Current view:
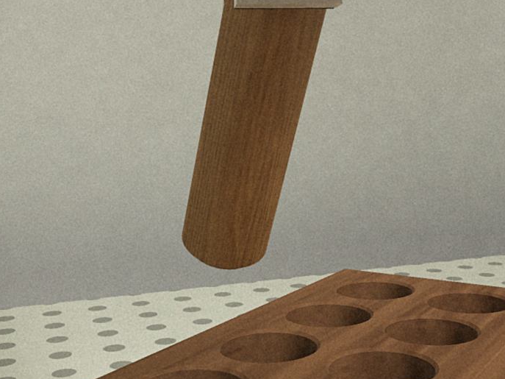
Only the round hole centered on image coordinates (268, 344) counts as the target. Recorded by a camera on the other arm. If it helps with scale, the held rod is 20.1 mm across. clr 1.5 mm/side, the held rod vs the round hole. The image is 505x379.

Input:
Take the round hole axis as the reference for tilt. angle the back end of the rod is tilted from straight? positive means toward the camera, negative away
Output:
+27°

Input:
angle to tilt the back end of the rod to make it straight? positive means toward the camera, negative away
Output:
-27°

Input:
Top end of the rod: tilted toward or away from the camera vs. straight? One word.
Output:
toward

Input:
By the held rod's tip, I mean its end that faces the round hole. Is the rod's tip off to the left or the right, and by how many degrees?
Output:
The left, 11°

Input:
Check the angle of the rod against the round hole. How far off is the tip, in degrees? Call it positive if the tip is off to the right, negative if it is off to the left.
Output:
-11°

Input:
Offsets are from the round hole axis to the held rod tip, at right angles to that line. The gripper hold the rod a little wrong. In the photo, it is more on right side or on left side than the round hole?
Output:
Left side
